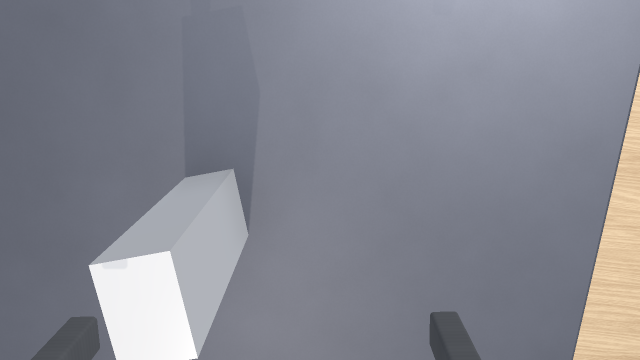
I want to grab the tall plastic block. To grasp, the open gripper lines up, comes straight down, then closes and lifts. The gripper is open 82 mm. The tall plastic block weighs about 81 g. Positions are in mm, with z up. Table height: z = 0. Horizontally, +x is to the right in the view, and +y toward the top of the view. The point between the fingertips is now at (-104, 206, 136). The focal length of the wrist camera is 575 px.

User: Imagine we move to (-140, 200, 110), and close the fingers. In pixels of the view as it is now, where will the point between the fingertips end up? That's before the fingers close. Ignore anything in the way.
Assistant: (151, 305)

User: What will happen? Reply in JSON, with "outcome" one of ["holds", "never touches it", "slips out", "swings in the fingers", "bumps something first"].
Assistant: {"outcome": "holds"}

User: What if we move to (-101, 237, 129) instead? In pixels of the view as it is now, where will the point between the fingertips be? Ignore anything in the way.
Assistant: (278, 200)

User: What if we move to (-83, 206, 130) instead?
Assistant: (347, 320)

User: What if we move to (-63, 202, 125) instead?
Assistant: (422, 327)
